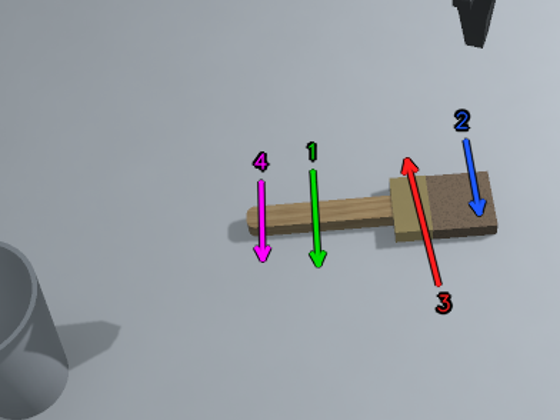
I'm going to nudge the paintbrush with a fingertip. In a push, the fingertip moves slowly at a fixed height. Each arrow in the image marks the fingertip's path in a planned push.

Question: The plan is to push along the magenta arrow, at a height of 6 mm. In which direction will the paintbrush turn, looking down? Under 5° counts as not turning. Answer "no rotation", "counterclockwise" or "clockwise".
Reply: counterclockwise
